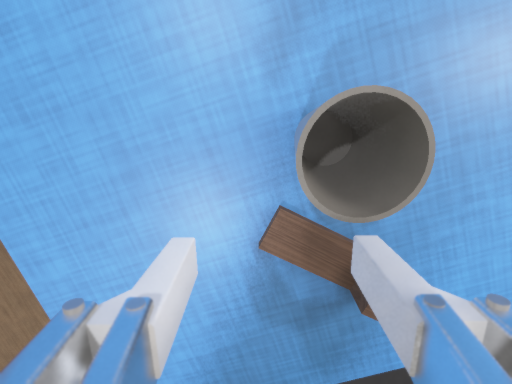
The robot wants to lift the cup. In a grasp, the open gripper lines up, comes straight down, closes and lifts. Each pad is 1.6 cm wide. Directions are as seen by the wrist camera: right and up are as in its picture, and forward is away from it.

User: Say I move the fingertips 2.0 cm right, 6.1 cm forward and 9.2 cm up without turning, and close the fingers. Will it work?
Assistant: No
